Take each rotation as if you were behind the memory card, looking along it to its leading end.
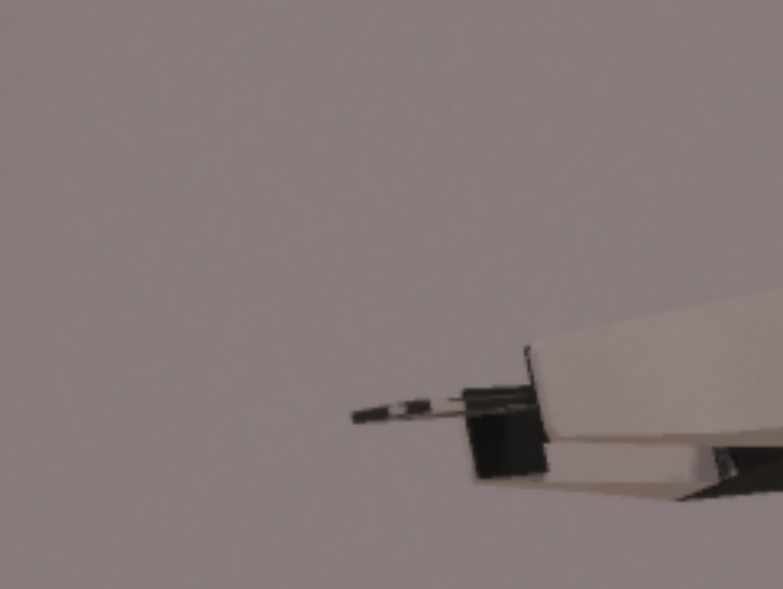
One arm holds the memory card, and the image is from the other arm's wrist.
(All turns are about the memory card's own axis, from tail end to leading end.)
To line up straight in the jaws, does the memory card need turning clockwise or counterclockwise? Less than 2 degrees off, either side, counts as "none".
clockwise
